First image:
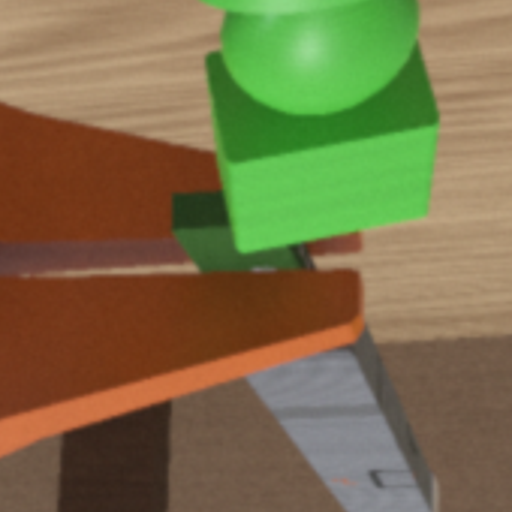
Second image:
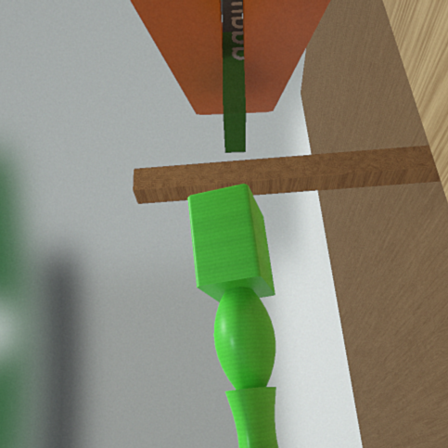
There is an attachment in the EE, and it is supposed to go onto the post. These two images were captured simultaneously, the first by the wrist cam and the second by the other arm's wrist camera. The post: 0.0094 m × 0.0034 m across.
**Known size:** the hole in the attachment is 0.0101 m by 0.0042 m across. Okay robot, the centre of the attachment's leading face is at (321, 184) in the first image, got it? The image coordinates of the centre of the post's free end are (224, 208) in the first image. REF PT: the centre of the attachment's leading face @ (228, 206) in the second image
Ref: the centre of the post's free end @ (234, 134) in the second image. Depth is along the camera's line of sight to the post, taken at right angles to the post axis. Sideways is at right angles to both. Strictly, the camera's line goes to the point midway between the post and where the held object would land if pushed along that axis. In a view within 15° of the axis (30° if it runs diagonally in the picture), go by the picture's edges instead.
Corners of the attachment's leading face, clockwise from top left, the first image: (215, 151), (402, 115), (430, 218), (237, 255)
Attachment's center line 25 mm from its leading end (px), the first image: (320, 4)
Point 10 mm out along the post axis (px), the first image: (197, 163)
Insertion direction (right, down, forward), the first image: [0.19, 0.33, 0.93]
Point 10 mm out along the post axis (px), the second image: (236, 188)
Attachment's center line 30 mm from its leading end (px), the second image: (251, 391)
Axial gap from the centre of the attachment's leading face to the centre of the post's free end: 7.3 mm
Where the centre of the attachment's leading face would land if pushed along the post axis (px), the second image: (227, 170)
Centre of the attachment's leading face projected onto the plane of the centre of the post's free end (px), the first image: (334, 216)
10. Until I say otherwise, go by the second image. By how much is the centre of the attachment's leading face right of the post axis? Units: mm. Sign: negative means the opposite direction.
-1.3
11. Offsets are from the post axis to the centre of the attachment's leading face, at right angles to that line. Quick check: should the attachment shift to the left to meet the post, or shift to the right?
It should shift to the right.
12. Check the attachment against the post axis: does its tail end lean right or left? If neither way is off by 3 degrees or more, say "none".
Right
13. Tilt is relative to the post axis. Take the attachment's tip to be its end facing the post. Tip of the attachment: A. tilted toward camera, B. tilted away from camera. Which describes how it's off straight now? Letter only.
A
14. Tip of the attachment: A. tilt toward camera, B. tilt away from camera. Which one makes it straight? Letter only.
B
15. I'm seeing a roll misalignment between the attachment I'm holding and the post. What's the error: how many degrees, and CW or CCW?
12° CCW
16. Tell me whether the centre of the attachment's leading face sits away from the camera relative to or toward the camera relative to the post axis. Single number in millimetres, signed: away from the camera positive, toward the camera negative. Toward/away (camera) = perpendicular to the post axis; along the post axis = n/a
9.6
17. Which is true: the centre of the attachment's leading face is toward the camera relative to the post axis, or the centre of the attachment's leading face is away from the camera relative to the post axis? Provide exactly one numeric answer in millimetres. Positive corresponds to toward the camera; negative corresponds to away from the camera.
-9.6
